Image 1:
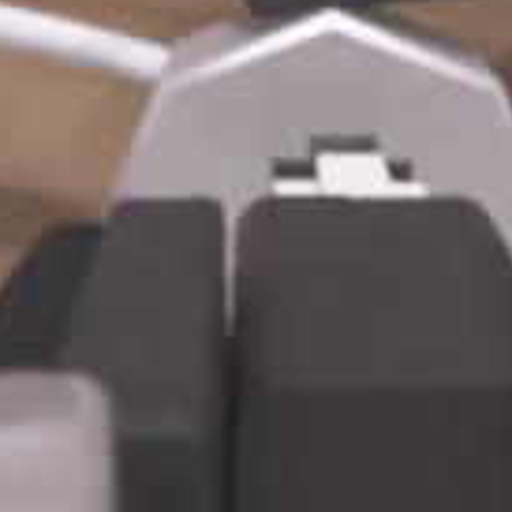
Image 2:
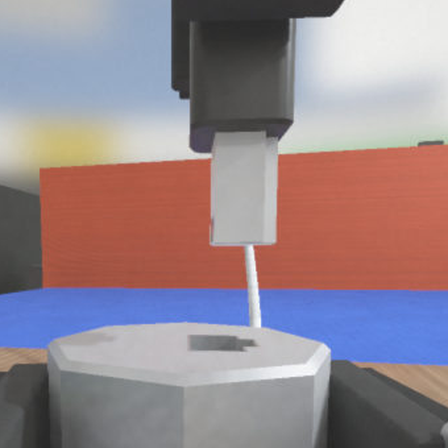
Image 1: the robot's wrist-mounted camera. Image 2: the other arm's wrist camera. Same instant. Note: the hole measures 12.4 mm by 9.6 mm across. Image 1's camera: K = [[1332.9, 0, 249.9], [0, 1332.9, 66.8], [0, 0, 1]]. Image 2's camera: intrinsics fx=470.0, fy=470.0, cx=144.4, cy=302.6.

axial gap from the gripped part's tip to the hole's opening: 15 mm
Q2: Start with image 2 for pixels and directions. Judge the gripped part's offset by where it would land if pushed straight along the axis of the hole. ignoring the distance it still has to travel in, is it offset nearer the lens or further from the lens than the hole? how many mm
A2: further from the lens, 1 mm
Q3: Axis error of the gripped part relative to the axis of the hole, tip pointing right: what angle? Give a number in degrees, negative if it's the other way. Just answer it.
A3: 0
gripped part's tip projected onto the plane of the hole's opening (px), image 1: (335, 172)
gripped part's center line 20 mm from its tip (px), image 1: (368, 314)
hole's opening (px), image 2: (215, 342)
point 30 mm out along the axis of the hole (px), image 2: (217, 137)
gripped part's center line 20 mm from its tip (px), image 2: (236, 104)
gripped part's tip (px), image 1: (347, 221)
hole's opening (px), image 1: (341, 201)
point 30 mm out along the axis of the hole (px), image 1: (370, 327)
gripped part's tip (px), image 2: (234, 245)
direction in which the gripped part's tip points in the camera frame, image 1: [0.00, -0.19, 0.98]
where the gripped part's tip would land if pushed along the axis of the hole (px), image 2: (233, 342)
